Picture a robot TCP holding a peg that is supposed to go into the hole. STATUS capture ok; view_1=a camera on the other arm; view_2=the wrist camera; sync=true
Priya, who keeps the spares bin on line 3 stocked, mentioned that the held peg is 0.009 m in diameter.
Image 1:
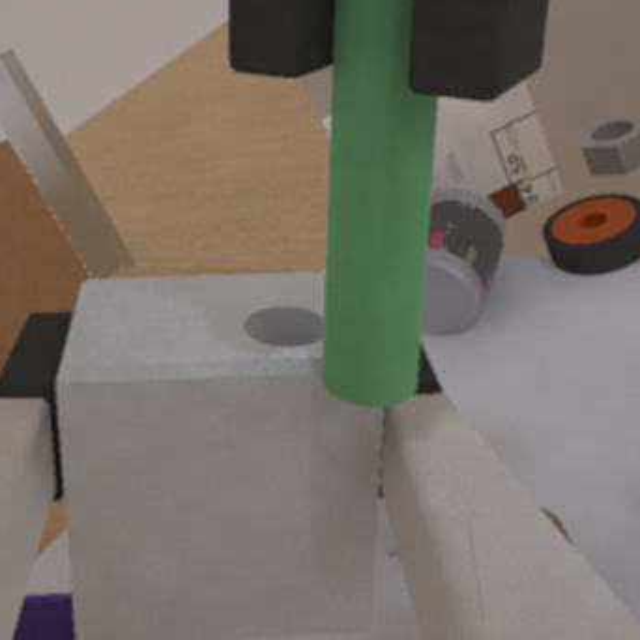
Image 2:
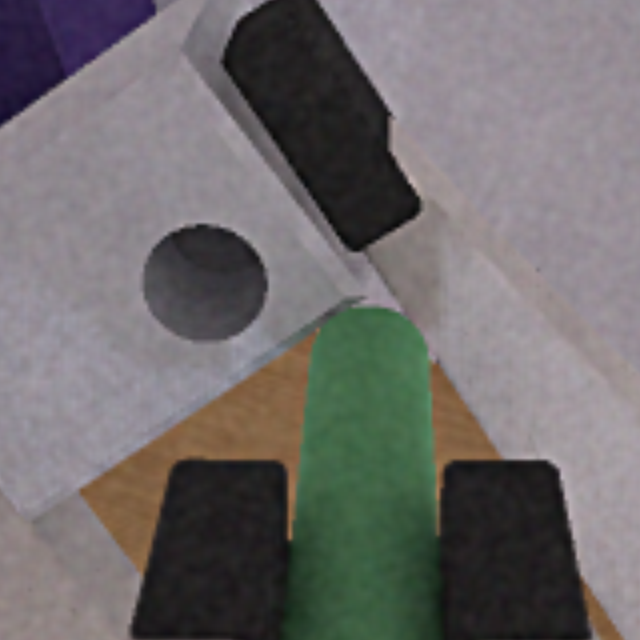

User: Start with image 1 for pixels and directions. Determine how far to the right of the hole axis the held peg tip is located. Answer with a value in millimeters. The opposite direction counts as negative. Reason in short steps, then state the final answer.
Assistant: Tip at (368, 380), hole at (286, 325)
Gap along the axis ≈ 0.2 mm
Pushed straight in, it lands at (368, 382)
Its miss has a component of 83.9 px right
Scale that way ≈ 9.79 px/mm
Offset = 83.9 / 9.79 = 8.6 mm
So: +8.6
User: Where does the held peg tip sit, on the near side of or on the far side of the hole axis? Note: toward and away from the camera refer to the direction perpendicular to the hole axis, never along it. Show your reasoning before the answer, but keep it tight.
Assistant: Image 1: tip at (368, 380), hole at (286, 325)
Image 2: tip at (369, 361), hole at (204, 284)
Let g be the gap along the axis, d the offset away from image 1's camera, and s the offset to the right in image 1
s ≈ 8.6 mm
In image 1 it looks -5.0 mm out along the axis: 0.89 g + 0.46 d - 0.02 s = -5.0
In image 2 it looks 2.1 mm out along the axis: 0.36 g - 0.69 d - 0.63 s = 2.1
Solving: g = 0.2 mm, d = -10.8 mm
So: near side
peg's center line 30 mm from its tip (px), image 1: (385, 72)
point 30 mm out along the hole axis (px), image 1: (290, 51)
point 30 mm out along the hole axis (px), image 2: (152, 460)
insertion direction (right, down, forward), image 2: [0.02, -0.29, 0.96]
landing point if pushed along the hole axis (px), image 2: (369, 360)
